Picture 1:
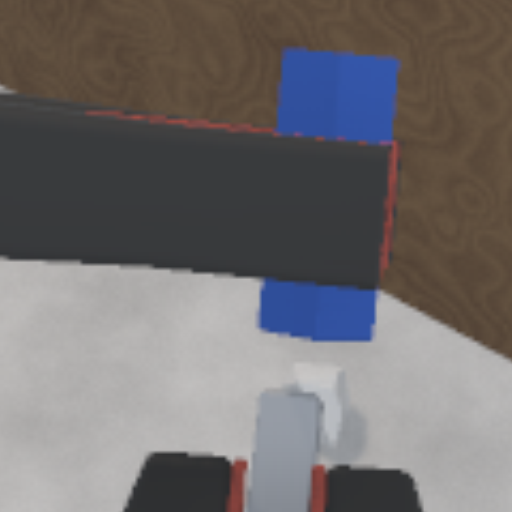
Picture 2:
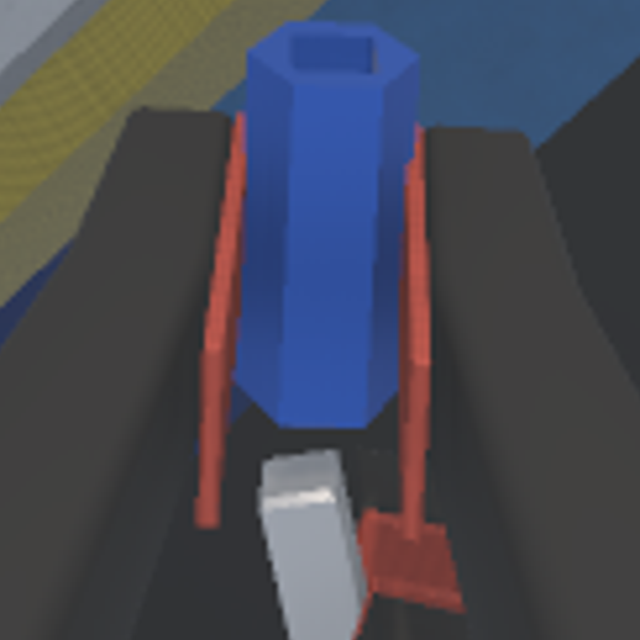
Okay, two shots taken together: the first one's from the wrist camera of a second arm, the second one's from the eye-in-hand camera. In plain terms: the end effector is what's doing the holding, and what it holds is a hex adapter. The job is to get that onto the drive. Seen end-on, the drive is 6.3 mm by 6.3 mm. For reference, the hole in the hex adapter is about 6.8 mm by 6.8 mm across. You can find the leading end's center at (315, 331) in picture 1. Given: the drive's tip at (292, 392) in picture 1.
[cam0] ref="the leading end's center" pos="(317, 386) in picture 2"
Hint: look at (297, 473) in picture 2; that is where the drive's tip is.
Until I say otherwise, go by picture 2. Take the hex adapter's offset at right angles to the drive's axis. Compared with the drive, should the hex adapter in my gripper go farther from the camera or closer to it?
It should go closer to the camera.
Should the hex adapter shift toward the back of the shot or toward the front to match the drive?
Toward the front
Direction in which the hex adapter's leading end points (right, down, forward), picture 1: [-0.09, 1.00, -0.02]
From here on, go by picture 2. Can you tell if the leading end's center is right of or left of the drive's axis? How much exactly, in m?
Right, 0.0032 m
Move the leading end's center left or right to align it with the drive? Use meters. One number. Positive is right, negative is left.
-0.0032
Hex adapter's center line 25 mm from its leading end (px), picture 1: (337, 92)
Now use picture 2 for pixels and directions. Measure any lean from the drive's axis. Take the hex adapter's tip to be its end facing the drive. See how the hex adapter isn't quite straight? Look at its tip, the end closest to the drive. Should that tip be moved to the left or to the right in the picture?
Right
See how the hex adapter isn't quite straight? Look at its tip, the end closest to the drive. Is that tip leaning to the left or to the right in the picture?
Left
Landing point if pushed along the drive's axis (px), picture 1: (308, 392)
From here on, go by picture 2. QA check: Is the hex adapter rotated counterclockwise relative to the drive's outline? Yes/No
Yes
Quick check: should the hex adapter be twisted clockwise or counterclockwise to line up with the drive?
clockwise
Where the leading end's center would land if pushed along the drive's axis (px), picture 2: (332, 454)
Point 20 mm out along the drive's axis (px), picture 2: (246, 251)
